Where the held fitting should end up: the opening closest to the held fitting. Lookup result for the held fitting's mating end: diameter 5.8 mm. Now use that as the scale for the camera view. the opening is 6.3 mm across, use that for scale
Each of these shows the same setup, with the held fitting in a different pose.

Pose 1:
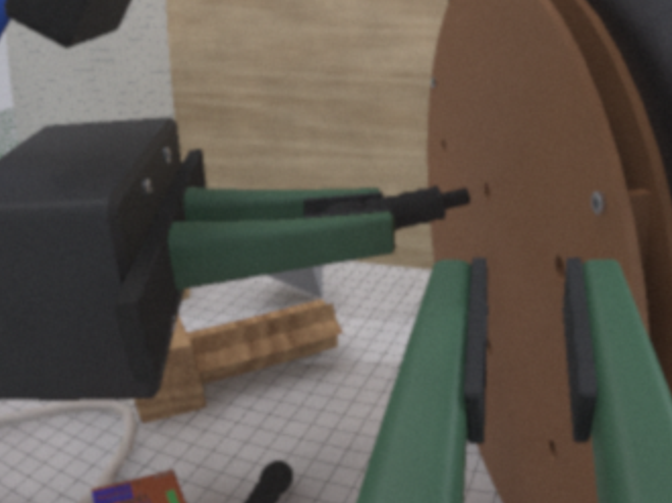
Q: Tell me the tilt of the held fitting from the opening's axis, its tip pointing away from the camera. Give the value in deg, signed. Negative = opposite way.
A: 3
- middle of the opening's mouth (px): [487, 192]
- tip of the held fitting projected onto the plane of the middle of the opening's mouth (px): [488, 193]

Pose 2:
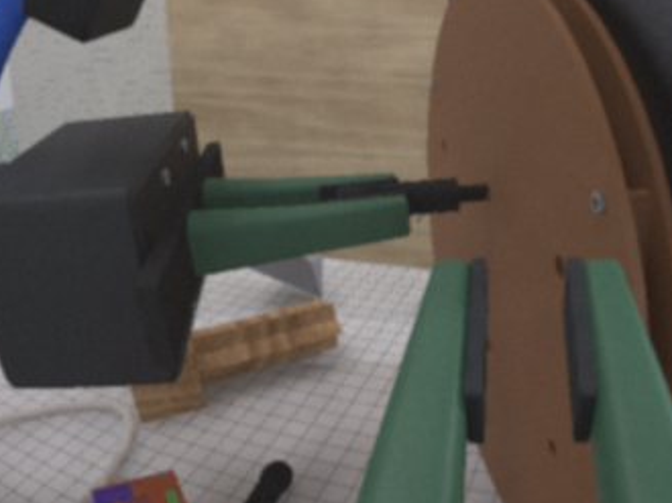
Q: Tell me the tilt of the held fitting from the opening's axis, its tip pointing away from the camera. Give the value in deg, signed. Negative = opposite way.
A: 2
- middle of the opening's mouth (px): [487, 192]
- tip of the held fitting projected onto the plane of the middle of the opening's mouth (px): [486, 192]
